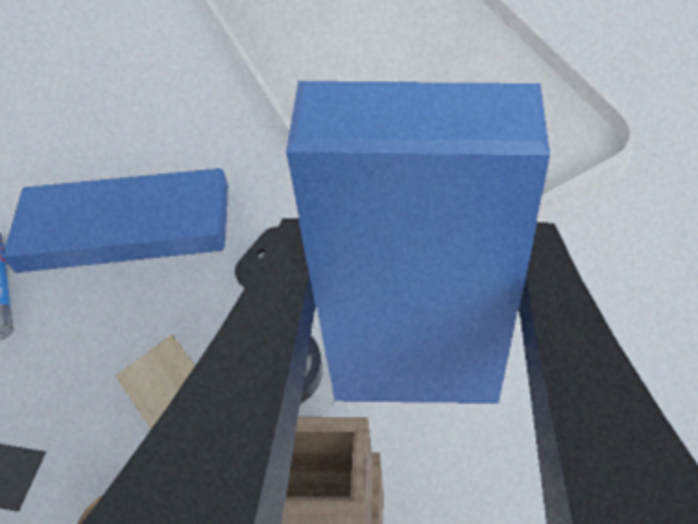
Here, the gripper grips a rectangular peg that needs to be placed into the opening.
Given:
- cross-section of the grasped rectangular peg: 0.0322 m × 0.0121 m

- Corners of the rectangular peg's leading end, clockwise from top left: (345, 350), (489, 352), (492, 400), (341, 397)
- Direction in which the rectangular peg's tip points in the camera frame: [0.00, 0.70, 0.72]
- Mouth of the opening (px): (278, 462)
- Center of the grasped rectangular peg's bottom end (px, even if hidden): (417, 374)
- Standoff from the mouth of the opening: 39.7 mm

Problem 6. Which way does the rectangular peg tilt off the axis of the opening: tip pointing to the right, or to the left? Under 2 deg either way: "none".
none

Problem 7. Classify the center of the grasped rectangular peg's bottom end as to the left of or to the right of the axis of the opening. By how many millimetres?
Right, 32.5 mm
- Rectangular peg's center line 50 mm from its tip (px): (417, 242)
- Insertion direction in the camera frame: [0.00, 0.70, 0.72]
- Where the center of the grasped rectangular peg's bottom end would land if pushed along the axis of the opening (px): (416, 442)
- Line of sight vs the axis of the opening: 19 deg
